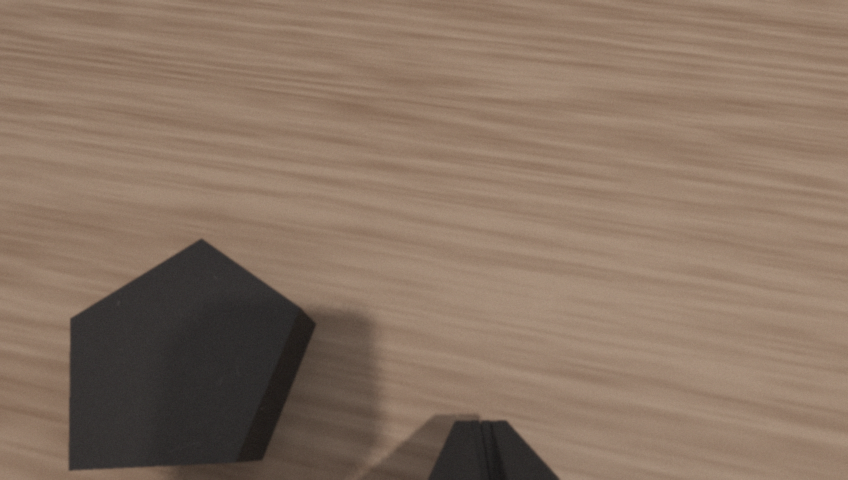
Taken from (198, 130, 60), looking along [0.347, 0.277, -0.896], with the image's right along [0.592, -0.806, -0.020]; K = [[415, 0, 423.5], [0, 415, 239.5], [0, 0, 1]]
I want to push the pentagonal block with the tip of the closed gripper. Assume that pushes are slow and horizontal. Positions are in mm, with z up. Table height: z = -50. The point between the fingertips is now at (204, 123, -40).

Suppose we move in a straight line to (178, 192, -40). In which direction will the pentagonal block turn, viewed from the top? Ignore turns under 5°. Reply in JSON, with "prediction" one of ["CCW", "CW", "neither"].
{"prediction": "neither"}

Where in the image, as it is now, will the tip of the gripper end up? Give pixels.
(177, 351)

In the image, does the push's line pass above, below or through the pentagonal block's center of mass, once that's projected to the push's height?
Through it
